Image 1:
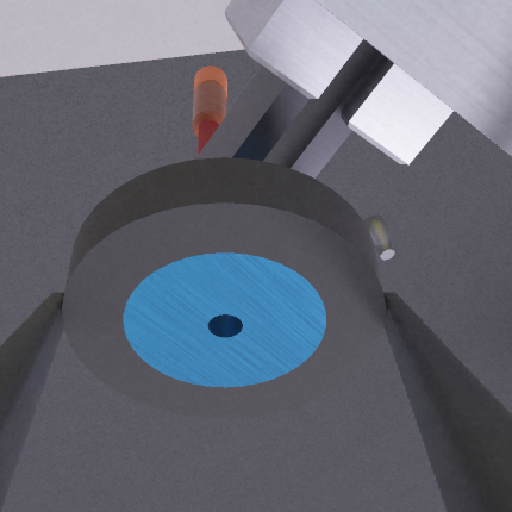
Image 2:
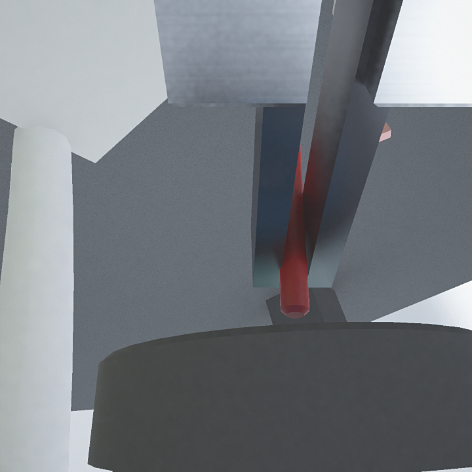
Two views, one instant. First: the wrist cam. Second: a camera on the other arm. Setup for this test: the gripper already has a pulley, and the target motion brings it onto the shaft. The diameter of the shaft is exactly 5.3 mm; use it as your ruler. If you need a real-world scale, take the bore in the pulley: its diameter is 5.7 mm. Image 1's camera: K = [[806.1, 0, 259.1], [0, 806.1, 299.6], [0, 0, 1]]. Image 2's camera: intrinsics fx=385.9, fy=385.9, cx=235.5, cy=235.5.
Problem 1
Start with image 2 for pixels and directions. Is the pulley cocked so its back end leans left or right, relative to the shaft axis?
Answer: right
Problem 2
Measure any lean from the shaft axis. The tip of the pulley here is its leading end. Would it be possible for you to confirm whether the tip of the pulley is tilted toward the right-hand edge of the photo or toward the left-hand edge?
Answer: It is tilted toward the left-hand edge.
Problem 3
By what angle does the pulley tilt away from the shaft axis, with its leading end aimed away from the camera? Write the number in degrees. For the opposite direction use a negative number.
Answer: -6
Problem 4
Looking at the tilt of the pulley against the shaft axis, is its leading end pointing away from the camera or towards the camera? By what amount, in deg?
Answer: towards, 6°
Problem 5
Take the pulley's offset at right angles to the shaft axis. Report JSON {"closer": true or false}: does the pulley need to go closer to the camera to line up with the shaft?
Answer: {"closer": false}
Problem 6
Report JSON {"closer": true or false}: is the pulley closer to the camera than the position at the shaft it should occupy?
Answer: {"closer": true}
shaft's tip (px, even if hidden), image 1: [204, 283]
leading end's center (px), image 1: [225, 277]
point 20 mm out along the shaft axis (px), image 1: [202, 356]
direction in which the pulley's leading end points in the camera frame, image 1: [-0.03, -0.73, 0.68]
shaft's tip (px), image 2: [295, 315]
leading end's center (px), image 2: [288, 361]
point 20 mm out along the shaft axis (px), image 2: [299, 438]
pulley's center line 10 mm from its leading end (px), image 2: [295, 438]
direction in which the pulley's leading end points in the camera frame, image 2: [-0.03, -0.90, 0.42]
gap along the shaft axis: 11 mm
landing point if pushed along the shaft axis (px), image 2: [286, 292]
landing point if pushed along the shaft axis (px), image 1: [225, 241]
